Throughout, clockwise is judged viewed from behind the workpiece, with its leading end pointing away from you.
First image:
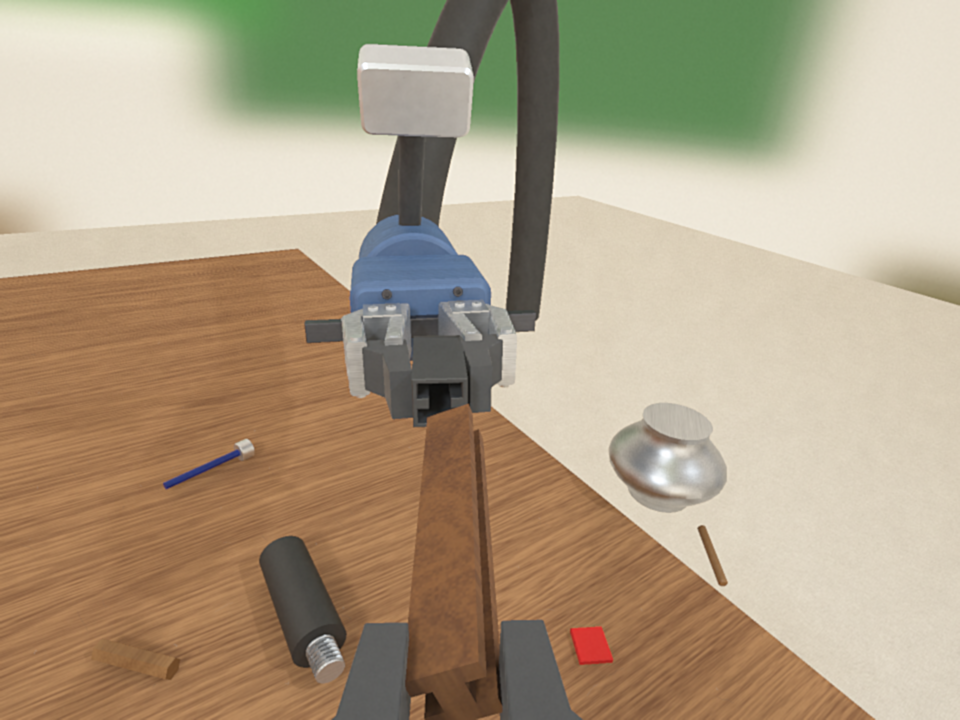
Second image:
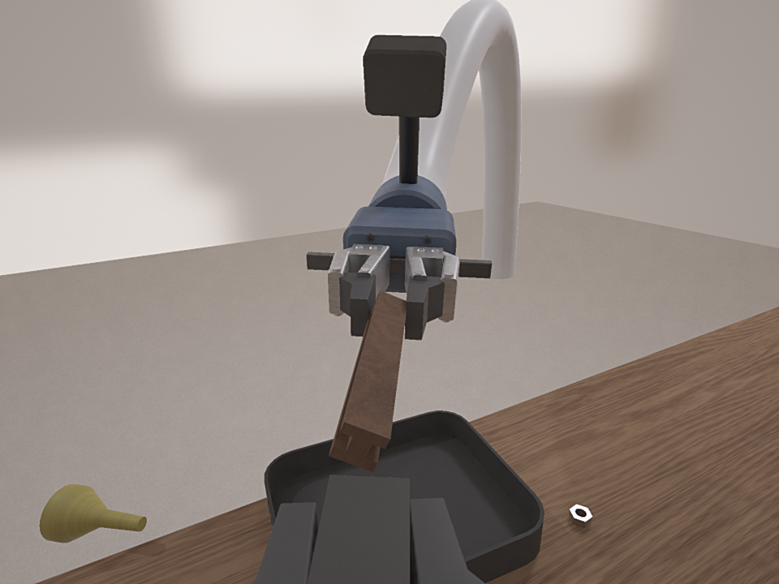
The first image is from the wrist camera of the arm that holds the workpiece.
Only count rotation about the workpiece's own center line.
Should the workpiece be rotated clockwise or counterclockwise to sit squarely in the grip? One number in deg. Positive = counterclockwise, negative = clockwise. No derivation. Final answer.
-21
